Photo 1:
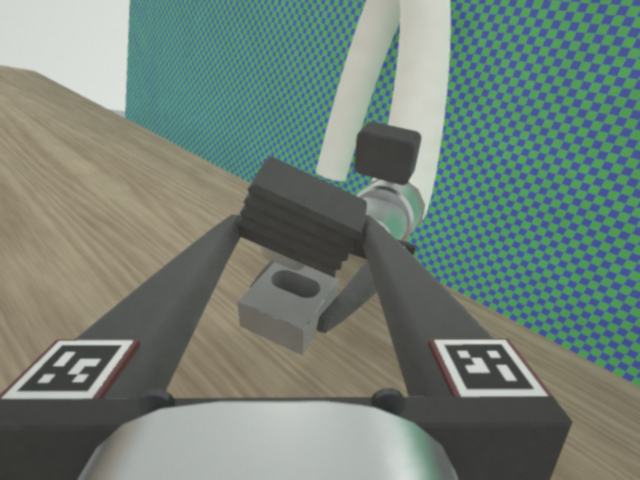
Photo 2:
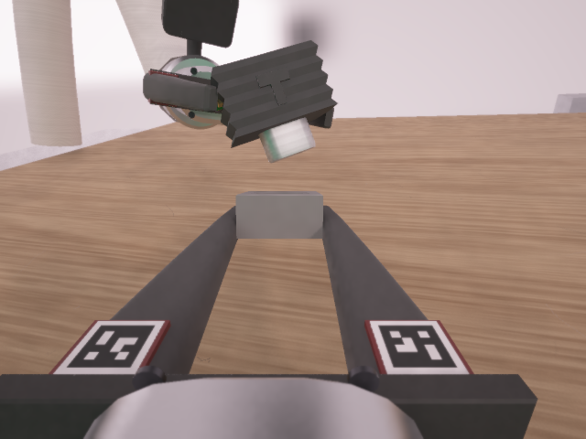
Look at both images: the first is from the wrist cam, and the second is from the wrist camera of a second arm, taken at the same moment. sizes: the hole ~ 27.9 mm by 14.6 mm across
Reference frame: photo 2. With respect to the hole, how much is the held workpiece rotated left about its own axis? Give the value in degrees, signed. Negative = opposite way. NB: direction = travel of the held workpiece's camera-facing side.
-16
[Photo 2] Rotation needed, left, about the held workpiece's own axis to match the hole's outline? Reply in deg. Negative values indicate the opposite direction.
16
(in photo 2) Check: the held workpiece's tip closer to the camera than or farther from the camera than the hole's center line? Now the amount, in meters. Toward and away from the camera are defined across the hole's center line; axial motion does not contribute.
farther, 0.0029 m
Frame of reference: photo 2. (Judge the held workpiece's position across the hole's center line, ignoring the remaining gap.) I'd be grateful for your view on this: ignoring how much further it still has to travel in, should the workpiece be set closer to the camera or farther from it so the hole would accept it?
closer
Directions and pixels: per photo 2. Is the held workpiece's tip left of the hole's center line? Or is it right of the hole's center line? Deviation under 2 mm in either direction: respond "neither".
right
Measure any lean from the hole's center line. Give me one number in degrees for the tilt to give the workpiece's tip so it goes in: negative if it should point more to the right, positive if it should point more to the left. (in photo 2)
+21°
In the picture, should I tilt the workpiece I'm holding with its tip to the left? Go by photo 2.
Yes
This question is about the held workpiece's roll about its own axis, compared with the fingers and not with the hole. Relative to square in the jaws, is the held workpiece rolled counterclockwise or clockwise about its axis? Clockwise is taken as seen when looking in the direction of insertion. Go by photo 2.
clockwise
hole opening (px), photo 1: (295, 283)
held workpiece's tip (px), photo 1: (282, 256)
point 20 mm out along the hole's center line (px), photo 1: (296, 254)
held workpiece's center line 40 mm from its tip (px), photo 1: (311, 199)
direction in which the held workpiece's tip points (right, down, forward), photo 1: [-0.37, 0.64, 0.68]
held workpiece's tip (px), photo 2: (293, 154)
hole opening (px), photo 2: (280, 193)
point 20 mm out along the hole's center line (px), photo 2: (280, 150)
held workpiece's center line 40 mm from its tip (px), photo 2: (262, 72)
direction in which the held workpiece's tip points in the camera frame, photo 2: [0.35, 0.93, 0.12]
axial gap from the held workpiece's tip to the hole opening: 0.0180 m
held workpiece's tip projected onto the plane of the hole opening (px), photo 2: (293, 192)
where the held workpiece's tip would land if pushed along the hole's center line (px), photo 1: (282, 282)
